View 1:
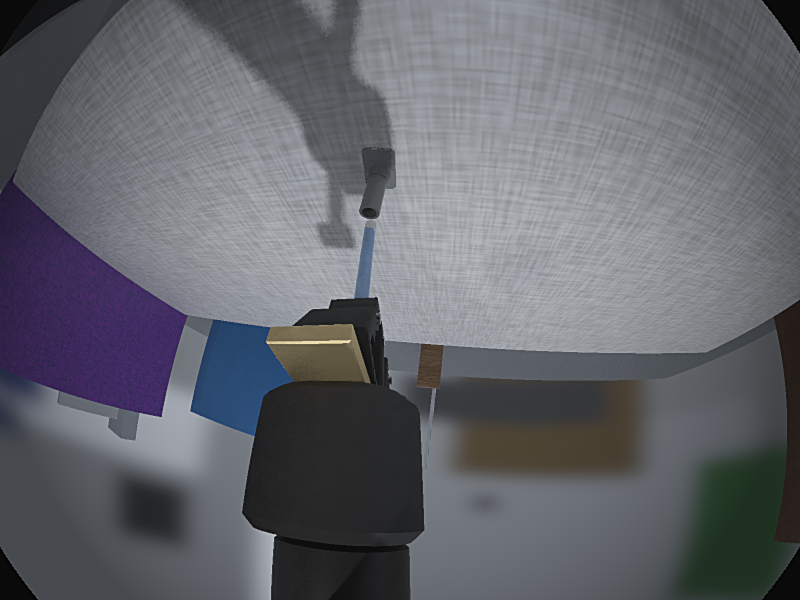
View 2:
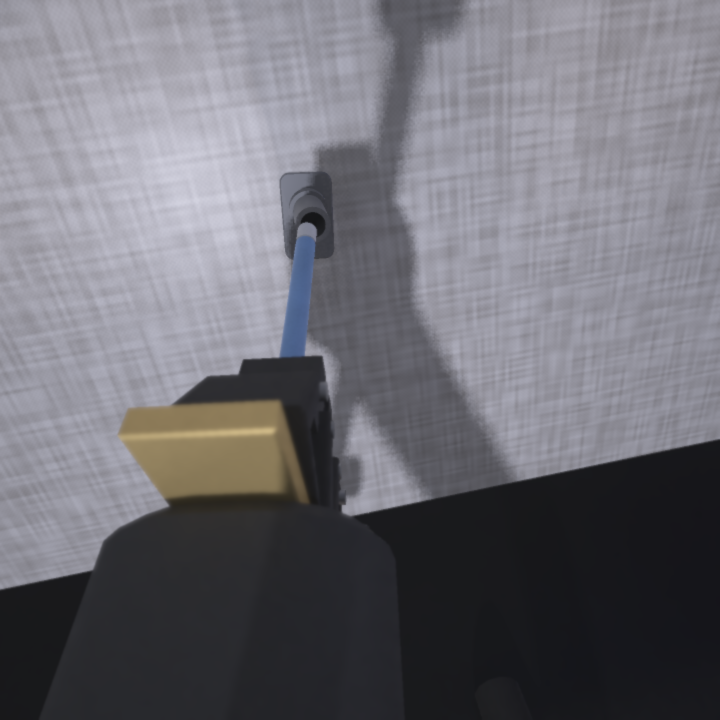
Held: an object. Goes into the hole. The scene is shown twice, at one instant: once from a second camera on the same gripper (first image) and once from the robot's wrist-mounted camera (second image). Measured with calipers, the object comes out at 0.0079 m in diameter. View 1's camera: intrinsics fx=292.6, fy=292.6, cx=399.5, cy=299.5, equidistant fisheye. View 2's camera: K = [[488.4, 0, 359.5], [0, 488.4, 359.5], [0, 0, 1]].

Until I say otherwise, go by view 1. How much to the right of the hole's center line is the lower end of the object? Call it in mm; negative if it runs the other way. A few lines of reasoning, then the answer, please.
Leading end at [370, 223], hole at [369, 212]
Gap along the axis ≈ 10.4 mm
Pushed straight in, it lands at [373, 213]
Its miss has a component of 4.0 px right
Scale that way ≈ 1.34 px/mm
Offset = 4.0 / 1.34 = 3.0 mm
Final answer: 3.0
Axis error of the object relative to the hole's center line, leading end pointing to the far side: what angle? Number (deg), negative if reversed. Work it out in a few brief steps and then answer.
If it were straight, the object would be seen about 53° from end-on
It's seen about 32° from end-on
Its rear end leans 53 - 32 = 21° to the near side, so its leading end points to the far side
Final answer: 21
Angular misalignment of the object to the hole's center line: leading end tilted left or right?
Left
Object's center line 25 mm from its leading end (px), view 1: [368, 243]
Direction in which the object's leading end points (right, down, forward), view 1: [-0.01, -0.73, 0.69]
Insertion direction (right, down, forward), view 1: [0.13, -0.91, 0.40]
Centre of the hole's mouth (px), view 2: [313, 225]
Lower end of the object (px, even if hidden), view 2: [307, 229]
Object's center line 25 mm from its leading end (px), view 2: [303, 264]
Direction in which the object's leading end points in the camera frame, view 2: [-0.01, -0.73, 0.69]
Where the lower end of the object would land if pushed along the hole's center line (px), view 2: [306, 224]
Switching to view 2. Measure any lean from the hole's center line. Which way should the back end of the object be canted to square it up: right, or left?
It should be canted right.
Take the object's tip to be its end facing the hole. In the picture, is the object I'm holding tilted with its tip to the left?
No
